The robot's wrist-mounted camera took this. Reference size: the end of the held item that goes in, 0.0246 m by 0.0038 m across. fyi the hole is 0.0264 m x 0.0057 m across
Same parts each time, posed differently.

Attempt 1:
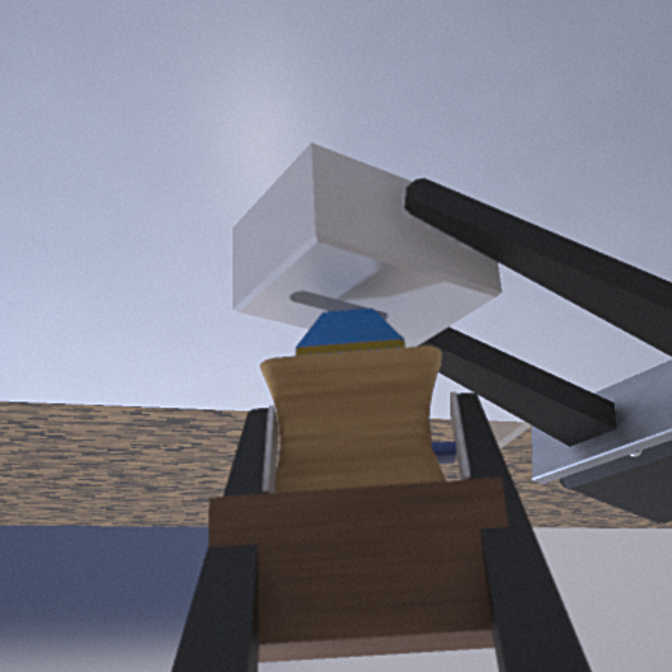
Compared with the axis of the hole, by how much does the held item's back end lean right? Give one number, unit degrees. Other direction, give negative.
0
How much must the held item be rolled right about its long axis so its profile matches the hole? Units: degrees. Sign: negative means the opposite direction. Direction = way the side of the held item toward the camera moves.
38
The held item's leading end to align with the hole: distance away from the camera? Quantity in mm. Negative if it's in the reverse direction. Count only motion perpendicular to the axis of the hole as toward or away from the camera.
1.9
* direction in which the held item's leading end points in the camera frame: [-0.06, -0.92, 0.38]

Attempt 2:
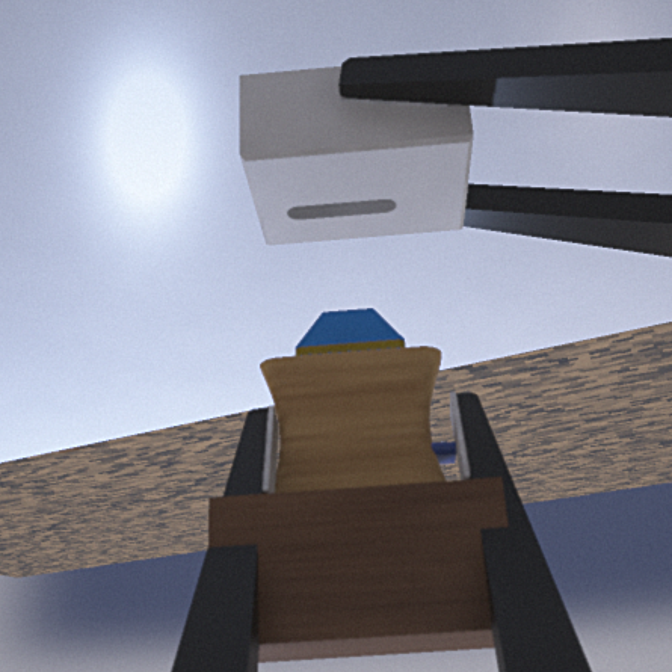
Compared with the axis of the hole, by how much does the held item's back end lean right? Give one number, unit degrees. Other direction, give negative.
0
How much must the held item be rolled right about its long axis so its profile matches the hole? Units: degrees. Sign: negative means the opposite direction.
0
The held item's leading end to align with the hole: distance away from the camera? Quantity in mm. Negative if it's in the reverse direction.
0.0
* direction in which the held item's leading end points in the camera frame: [-0.06, -0.92, 0.38]

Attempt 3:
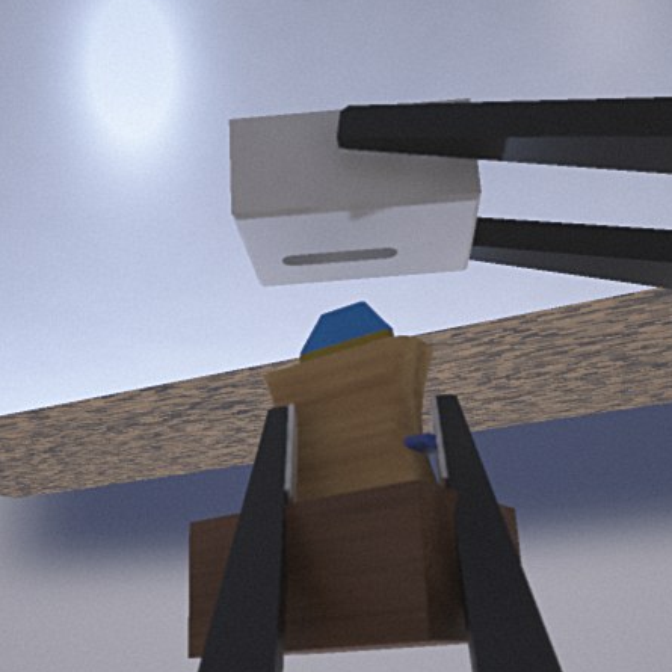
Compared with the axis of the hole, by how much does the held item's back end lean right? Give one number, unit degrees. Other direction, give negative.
0
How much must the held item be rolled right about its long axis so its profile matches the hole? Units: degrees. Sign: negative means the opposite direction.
31
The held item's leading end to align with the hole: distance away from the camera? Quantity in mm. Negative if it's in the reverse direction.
-2.3
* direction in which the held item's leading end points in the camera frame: [-0.05, -0.95, 0.32]
